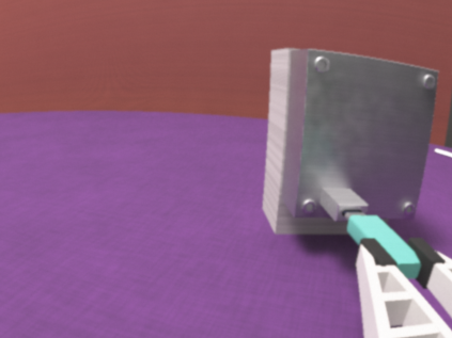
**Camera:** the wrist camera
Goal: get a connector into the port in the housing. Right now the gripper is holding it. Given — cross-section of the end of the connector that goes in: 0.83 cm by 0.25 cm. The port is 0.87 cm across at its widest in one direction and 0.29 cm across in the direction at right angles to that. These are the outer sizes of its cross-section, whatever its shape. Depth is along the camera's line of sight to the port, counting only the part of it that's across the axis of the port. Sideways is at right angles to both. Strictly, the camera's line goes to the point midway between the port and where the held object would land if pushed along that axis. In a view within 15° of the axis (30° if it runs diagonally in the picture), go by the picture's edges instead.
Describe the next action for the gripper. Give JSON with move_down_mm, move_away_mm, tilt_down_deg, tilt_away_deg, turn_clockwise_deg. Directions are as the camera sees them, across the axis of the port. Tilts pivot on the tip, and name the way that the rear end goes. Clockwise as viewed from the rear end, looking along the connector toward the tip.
{"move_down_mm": 0.0, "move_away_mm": 0.1, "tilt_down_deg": 0, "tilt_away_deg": 0, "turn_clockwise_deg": 0}
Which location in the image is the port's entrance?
[352, 213]
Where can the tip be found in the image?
[354, 215]
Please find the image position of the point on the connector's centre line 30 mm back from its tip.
[392, 256]
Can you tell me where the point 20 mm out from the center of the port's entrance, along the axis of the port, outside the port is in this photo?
[375, 237]
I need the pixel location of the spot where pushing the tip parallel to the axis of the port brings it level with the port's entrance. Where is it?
[352, 213]
